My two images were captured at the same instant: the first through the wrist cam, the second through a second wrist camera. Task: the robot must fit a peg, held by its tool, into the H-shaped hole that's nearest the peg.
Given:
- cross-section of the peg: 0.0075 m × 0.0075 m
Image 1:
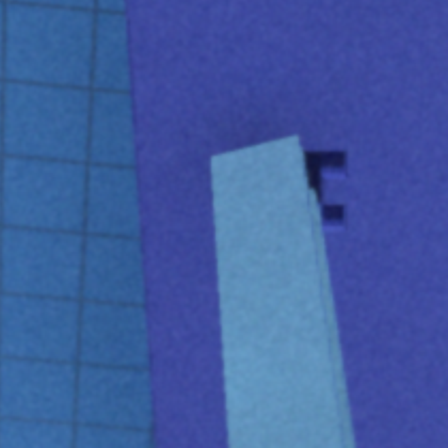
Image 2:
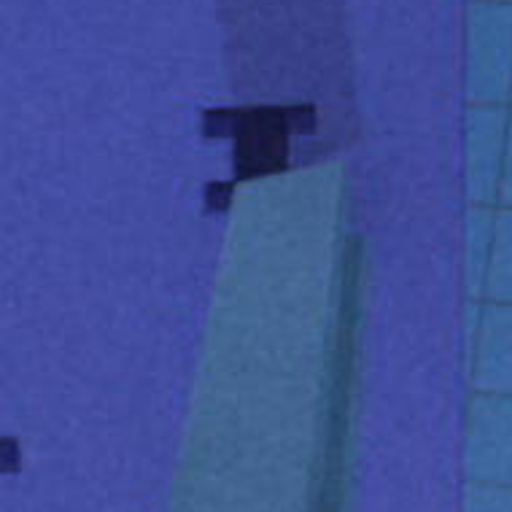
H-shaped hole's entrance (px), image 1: (299, 191)
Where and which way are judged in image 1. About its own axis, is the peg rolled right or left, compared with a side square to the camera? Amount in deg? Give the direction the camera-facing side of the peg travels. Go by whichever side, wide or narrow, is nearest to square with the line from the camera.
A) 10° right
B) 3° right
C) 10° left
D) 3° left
C
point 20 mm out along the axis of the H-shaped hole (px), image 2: (263, 291)
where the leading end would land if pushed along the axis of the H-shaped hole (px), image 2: (303, 199)
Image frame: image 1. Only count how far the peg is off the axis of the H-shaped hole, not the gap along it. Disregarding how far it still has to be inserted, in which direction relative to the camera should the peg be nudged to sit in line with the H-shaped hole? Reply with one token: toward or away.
away
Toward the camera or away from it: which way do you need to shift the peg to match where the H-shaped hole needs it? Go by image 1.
Away
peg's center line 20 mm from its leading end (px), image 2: (284, 358)
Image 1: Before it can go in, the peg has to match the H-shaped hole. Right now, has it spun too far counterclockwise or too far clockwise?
counterclockwise
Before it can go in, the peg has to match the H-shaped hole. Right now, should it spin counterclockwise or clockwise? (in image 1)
clockwise
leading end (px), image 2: (304, 218)
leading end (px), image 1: (265, 180)
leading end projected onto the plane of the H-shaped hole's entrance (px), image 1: (266, 161)
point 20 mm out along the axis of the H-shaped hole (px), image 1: (296, 330)
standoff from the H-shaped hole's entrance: 3.0 mm
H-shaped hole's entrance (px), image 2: (261, 159)
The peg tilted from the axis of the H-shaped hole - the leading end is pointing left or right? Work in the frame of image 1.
left
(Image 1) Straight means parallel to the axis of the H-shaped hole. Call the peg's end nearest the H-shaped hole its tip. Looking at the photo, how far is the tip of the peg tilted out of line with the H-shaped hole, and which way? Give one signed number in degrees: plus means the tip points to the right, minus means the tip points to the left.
-5°
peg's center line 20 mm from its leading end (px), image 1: (280, 322)
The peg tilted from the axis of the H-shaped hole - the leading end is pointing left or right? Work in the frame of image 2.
right
